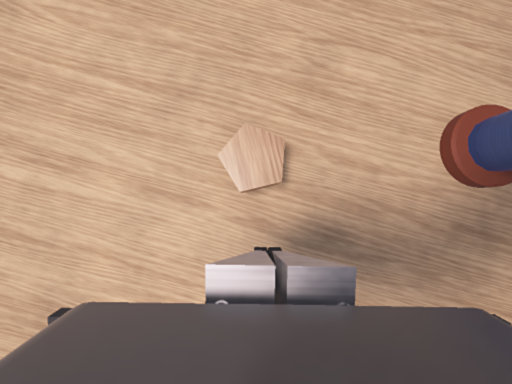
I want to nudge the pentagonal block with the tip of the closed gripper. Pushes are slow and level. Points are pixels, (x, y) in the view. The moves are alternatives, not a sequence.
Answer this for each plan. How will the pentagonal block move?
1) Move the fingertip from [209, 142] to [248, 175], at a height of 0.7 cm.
It slides, and turns counterclockwise by about 50° (seen from above).
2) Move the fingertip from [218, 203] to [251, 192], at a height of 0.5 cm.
It slides, and turns counterclockwise by about 30° (seen from above).
